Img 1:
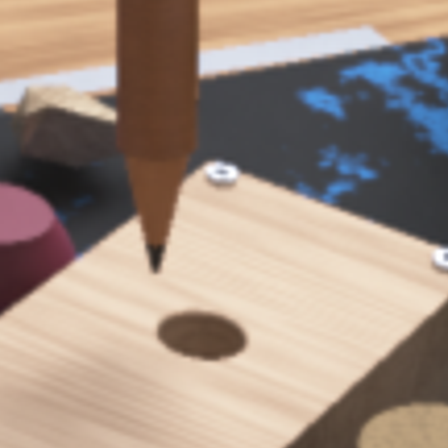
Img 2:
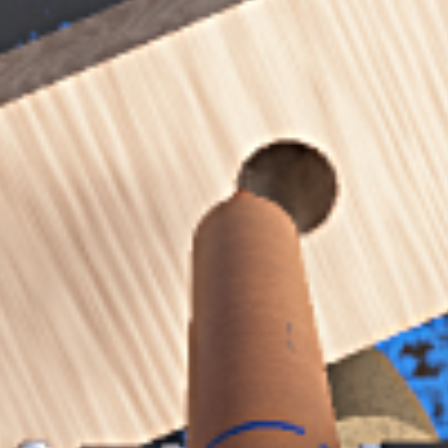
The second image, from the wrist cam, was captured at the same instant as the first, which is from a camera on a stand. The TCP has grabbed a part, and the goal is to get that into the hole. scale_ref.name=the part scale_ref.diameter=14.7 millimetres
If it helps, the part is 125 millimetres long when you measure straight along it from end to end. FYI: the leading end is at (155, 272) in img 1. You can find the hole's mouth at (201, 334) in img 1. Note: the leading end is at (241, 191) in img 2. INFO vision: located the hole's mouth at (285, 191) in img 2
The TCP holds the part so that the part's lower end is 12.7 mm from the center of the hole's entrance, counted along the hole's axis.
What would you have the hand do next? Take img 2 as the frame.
Tilt the part's back end 6.6 degrees away from the viewer, pivoting on its leading end. Move the part 6.8 mm to the right and 7.4 mm away from the viewer. Then guide it straight in.
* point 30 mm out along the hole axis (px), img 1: (221, 193)
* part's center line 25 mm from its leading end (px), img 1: (156, 148)
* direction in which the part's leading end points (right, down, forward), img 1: [-0.05, 0.89, 0.46]
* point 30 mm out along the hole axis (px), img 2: (309, 277)
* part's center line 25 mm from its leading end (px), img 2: (245, 247)
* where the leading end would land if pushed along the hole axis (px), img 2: (235, 159)
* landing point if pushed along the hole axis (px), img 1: (147, 331)
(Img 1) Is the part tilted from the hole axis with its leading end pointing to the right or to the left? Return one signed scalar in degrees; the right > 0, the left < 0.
6.4
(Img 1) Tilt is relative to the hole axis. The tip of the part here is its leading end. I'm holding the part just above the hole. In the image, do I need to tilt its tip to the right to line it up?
No
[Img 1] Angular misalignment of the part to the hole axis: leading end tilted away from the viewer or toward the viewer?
toward
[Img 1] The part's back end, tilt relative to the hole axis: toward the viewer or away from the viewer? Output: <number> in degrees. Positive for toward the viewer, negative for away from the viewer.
-2.4
